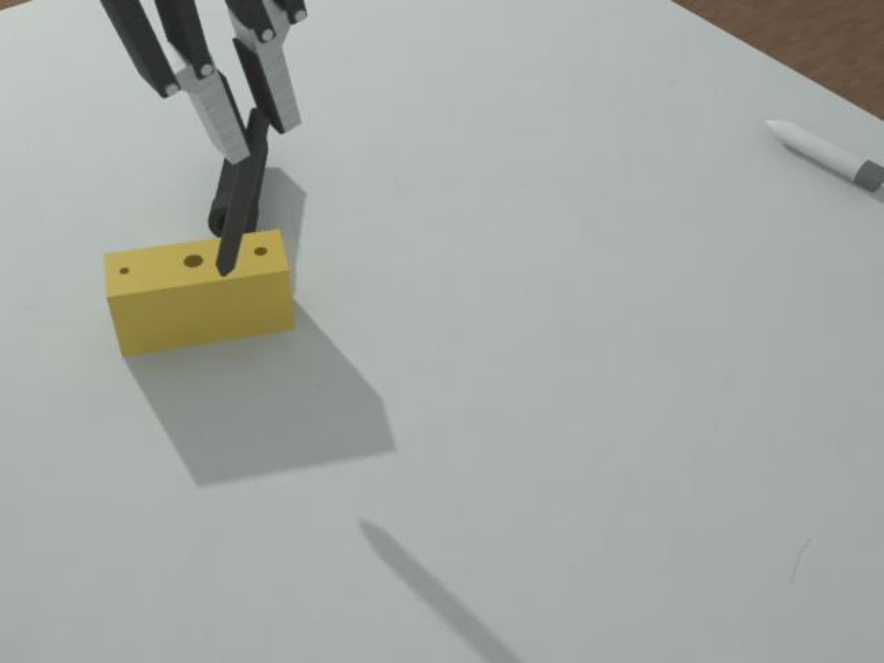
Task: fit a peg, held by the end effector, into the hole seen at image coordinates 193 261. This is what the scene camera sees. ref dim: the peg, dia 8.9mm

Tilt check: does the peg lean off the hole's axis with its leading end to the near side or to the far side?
Near side

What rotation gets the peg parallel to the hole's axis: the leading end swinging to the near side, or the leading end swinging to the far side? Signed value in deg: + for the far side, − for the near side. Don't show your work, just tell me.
8

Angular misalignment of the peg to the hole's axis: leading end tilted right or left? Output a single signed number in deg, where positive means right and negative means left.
-18

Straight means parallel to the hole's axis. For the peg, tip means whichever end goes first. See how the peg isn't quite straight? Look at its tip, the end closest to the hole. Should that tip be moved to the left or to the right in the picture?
Right

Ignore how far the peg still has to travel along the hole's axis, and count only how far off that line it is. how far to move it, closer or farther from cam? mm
farther, 24.3 mm
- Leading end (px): [222, 275]
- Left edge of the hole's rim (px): [183, 262]
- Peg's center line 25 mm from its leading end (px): [233, 228]
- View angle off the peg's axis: 57°
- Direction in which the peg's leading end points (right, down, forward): [-0.30, 0.79, 0.53]
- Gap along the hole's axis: 10.8 mm
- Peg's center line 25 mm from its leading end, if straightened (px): [216, 233]
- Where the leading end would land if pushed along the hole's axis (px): [225, 292]
